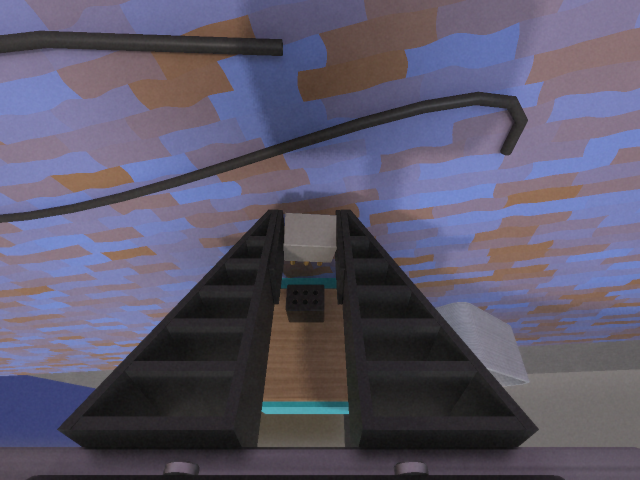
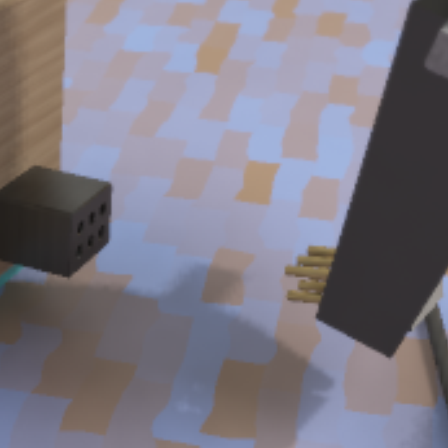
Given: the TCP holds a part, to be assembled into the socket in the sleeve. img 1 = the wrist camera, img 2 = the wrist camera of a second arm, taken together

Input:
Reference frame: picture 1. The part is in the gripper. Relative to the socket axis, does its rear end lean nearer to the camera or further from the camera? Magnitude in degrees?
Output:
11 deg nearer
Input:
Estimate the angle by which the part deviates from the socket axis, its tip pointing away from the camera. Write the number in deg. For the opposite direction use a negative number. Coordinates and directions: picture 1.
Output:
11
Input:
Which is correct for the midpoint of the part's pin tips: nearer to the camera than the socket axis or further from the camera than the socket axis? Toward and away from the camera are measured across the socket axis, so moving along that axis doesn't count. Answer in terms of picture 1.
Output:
nearer
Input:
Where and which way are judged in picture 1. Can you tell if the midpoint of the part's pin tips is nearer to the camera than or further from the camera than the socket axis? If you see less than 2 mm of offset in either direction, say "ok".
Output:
nearer
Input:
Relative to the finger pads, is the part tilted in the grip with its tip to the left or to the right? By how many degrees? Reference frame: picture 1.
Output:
6 deg left
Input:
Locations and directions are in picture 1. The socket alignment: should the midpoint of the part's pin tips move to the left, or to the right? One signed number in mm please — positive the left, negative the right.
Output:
1.8
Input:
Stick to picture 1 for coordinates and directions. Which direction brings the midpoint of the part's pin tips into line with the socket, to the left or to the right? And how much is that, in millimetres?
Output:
1.8 mm left
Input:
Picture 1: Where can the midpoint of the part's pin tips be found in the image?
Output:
(306, 256)
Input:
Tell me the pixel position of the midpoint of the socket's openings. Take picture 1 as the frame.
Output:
(305, 296)
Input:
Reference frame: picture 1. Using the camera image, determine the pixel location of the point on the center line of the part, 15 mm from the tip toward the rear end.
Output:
(308, 241)
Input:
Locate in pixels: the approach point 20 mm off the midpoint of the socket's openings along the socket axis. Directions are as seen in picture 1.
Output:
(303, 279)
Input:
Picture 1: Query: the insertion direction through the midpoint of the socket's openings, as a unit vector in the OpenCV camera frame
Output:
[0.00, 0.55, 0.83]
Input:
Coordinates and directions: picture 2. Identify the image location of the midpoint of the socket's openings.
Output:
(91, 229)
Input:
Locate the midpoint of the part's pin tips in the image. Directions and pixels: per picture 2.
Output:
(299, 272)
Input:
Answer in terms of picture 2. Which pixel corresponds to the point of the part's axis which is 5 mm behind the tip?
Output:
(323, 275)
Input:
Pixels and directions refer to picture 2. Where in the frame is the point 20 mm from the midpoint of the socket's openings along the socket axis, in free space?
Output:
(183, 252)
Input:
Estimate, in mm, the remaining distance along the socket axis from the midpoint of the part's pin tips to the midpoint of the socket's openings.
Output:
44.3 mm
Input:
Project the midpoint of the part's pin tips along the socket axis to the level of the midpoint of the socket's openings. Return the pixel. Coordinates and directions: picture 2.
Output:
(87, 222)
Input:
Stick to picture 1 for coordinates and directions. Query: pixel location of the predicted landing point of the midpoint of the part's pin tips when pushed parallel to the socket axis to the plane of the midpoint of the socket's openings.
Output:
(309, 301)
